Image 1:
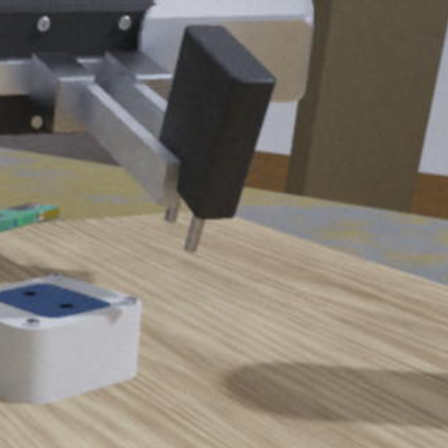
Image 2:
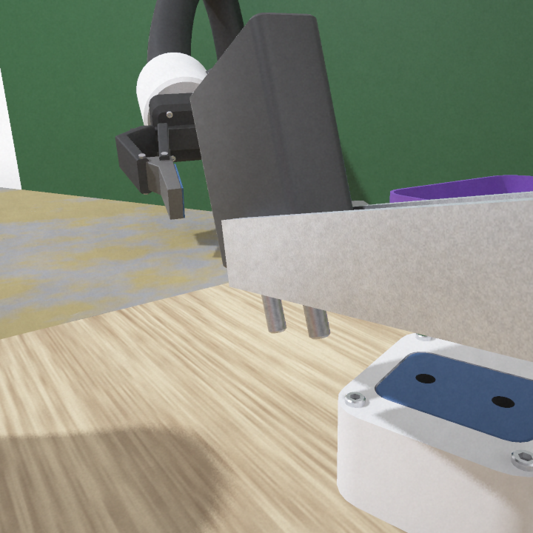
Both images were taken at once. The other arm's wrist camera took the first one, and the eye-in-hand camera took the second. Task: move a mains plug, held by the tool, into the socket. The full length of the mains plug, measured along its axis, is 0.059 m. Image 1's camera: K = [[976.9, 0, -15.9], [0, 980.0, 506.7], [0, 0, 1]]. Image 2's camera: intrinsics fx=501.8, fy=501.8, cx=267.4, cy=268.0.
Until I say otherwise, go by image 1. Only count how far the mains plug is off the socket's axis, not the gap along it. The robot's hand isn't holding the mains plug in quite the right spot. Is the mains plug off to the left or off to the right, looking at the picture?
It's off to the right.
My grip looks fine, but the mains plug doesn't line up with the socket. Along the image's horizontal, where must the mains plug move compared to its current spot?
To the left of it.
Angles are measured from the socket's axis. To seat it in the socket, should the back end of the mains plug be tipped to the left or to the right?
left
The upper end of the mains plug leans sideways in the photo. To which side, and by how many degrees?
Right, 8°
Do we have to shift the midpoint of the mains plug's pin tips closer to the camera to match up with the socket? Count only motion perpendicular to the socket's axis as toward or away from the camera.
Yes
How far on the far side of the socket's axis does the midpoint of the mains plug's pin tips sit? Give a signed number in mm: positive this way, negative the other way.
6.7
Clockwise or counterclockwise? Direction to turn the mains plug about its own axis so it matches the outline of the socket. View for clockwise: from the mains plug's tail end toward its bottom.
Counterclockwise
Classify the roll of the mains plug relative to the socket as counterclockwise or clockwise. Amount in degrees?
25 degrees clockwise
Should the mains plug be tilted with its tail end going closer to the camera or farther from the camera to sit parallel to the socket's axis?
Farther
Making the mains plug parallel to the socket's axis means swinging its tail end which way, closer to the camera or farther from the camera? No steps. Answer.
Farther
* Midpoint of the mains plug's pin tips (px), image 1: (179, 235)
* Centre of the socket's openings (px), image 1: (47, 299)
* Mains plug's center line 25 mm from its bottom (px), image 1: (199, 163)
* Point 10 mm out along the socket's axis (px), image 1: (48, 270)
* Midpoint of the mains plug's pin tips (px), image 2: (297, 334)
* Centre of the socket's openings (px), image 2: (462, 389)
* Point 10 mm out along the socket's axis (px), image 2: (466, 353)
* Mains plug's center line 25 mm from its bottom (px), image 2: (275, 220)
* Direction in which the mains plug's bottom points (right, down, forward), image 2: [0.19, 0.98, 0.03]
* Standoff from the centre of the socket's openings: 21.7 mm
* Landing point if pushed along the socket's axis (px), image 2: (298, 420)
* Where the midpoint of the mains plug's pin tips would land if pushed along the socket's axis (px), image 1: (173, 299)
